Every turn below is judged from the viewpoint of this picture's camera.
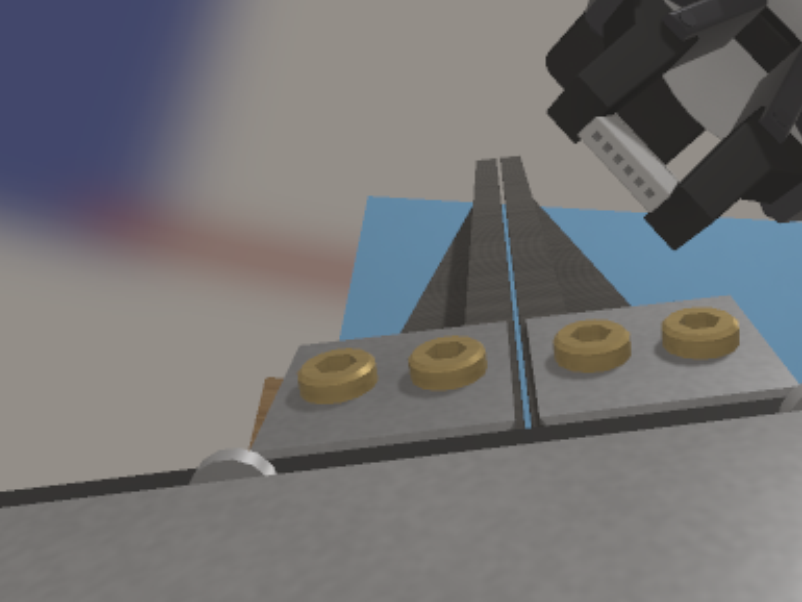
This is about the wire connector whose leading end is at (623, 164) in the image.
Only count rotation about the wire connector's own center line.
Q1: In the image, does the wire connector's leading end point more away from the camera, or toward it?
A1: toward
